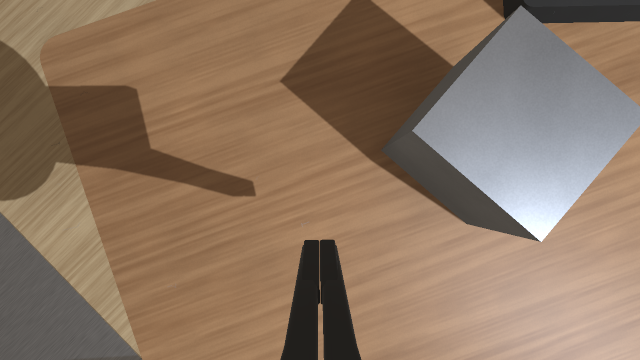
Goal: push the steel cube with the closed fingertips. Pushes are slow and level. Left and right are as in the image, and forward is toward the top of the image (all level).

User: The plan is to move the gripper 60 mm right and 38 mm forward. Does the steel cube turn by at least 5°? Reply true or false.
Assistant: false
